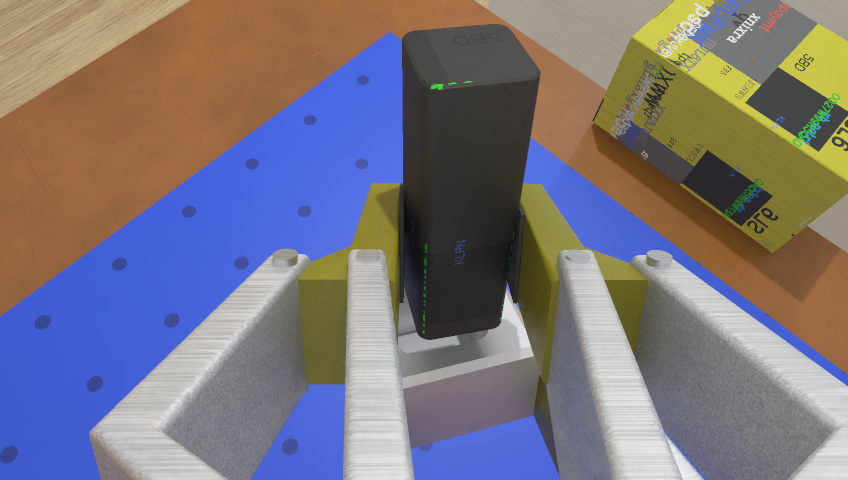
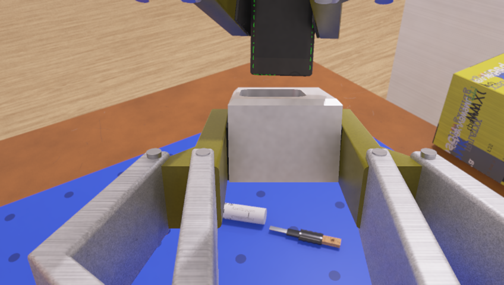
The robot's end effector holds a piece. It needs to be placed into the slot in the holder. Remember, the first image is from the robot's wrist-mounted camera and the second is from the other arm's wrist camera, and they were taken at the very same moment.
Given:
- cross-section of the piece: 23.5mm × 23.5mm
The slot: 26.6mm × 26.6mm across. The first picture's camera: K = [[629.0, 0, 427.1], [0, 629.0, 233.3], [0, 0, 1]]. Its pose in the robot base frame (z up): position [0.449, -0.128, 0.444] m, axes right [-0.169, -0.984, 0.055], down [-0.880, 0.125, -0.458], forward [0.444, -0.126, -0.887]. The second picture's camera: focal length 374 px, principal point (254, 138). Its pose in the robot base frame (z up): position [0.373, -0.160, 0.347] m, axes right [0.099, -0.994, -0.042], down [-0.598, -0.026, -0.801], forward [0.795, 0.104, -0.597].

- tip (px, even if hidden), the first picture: (451, 302)
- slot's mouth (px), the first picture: (434, 313)
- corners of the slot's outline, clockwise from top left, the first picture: (380, 291), (463, 273), (493, 336), (402, 358)
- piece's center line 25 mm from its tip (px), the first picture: (455, 238)
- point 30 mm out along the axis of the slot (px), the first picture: (434, 235)
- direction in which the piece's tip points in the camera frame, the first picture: [-0.02, 0.73, 0.69]
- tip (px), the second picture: (280, 71)
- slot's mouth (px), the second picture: (271, 92)
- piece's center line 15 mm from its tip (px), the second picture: (282, 32)
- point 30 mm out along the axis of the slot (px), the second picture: (272, 17)
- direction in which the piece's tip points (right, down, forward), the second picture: [-0.02, 0.95, 0.30]
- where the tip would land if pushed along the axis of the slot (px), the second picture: (280, 94)
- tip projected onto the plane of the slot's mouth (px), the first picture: (450, 324)
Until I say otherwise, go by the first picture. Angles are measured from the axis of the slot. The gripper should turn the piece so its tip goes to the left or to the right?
So the tip goes to the right.
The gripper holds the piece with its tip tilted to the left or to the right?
The tip is tilted to the left.
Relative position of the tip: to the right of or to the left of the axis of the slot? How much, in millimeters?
4.7 mm right
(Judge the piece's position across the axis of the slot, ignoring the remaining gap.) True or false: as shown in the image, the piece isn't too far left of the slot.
True
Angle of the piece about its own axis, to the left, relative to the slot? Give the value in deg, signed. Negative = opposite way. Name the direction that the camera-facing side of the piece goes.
3
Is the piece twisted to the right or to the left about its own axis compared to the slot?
left
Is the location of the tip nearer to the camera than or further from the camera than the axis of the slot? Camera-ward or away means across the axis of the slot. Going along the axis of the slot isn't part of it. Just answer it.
nearer
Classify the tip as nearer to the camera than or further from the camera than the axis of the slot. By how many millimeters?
4.2 mm nearer
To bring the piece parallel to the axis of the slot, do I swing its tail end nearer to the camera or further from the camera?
further
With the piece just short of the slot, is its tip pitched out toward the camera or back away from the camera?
Back away from the camera
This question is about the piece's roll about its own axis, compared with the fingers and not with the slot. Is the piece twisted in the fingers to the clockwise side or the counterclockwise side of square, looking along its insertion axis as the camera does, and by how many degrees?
the counterclockwise side, 12 degrees
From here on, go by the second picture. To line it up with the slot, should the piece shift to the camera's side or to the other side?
the other side
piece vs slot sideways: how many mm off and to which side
3.5 mm, right
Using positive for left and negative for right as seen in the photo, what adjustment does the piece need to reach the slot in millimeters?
+3.5 mm
